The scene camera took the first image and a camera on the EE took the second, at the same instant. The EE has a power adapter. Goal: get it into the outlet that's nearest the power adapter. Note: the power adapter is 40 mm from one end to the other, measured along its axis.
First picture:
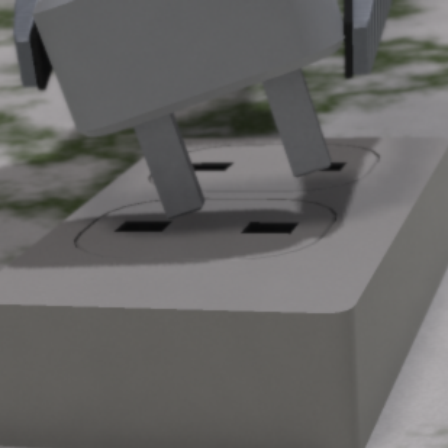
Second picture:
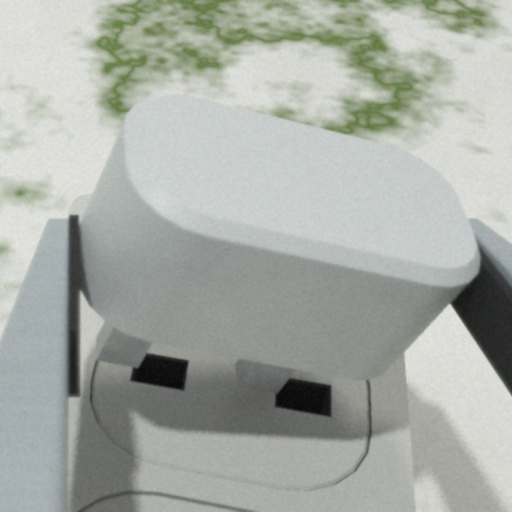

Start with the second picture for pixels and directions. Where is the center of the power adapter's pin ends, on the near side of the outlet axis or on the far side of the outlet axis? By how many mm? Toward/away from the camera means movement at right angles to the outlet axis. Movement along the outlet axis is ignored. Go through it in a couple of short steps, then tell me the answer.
The second picture: leading end at (186, 368), outlet at (230, 383)
The first picture: leading end at (249, 191), outlet at (206, 227)
Let g be the gap along the axis, d the offset away from the second picture's camera, and s the offset to the right in the second picture
s ≈ -6.9 mm
In the second picture it looks 0.5 mm out along the axis: 0.63 g + 0.78 d + 0.03 s = 0.5
In the first picture it looks 5.2 mm out along the axis: 0.96 g - 0.27 d + 0.1 s = 5.2
Solving: g = 5.2 mm, d = -3.3 mm
Final answer: near side, 3.3 mm
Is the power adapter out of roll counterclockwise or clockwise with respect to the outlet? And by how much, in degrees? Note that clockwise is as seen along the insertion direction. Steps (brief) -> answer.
Across its leading end, its midline runs from (95, 351) to (273, 384)
Matched to the outlet, that would run from (96, 335) to (274, 400)
So it's rolled about 12° counterclockwise
Final answer: counterclockwise, 12 degrees
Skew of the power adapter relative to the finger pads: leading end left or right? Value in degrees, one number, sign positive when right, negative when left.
-17
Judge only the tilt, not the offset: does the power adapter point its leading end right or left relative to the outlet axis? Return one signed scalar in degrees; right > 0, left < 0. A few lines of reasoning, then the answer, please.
Leading end at (186, 368)
30 mm back along its center line: (274, 232)
If it were straight, that would be at (211, 218)
The difference has a component of 64.8 px right
At about 8.08 px/mm, that's 64.8 / 8.08 = 8.0 mm
Its back end leans asin(8.0 / 30) = 15° that way, so its leading end points left
Final answer: -15
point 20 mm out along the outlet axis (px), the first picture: (196, 106)
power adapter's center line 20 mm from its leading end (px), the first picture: (209, 74)
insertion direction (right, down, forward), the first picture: [0.08, 0.91, 0.42]
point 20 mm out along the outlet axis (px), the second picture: (250, 293)
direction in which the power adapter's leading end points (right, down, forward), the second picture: [-0.29, 0.67, 0.69]
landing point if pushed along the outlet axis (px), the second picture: (182, 389)
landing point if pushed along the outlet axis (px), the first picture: (251, 222)
